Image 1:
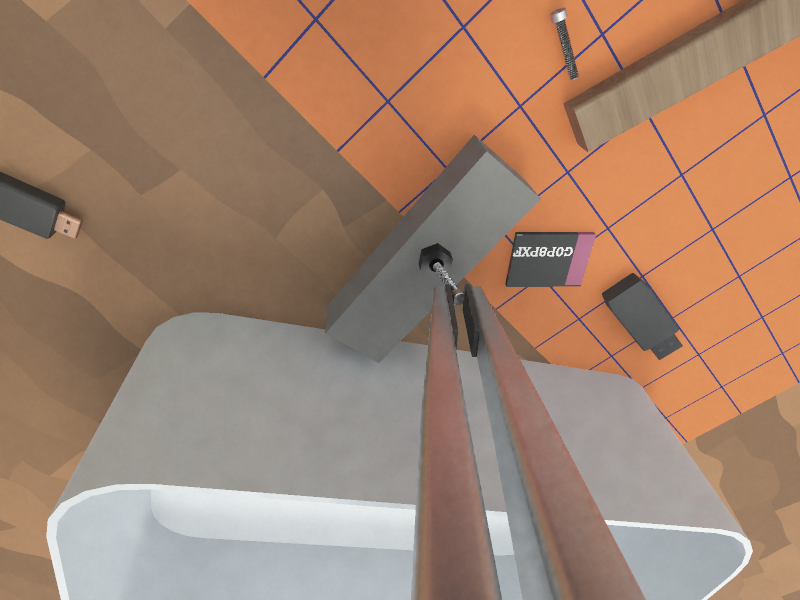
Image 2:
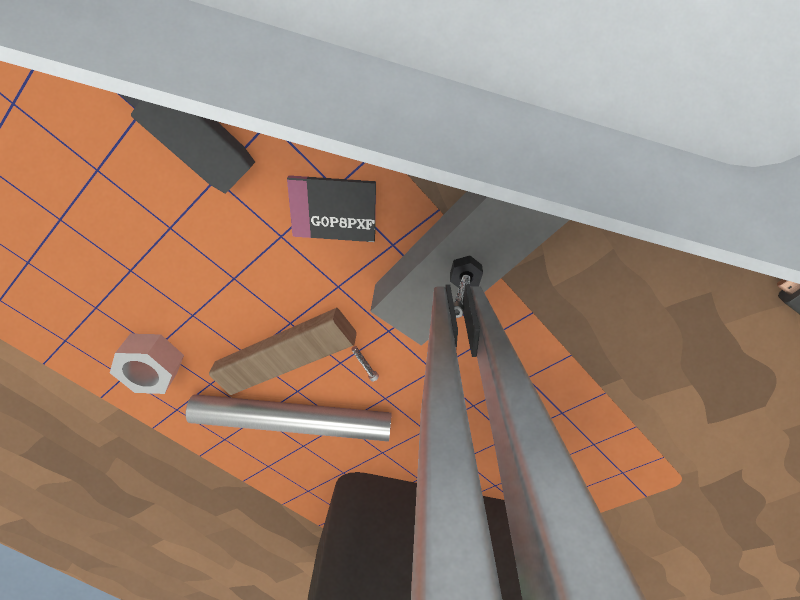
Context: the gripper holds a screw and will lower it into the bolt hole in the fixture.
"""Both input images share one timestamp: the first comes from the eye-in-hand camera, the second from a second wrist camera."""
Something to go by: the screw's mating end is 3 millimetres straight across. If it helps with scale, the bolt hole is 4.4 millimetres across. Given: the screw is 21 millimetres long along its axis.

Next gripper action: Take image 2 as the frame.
Swing the screw's tail end 11.5° to the right and 2.9° further from the camera, pivoting on its tip. Then guide it straight in.
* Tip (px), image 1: (436, 265)
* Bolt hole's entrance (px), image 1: (436, 265)
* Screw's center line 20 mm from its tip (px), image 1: (459, 298)
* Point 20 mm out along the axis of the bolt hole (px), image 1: (446, 298)
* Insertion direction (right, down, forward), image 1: [-0.08, -0.56, 0.82]
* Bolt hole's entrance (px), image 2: (466, 277)
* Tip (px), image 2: (466, 278)
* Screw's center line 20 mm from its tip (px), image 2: (456, 311)
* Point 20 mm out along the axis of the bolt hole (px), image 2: (469, 312)
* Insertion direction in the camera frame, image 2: [0.06, -0.59, 0.80]
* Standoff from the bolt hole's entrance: 0.4 mm
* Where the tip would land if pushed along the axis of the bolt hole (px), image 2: (466, 277)
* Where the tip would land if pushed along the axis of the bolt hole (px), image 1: (436, 265)
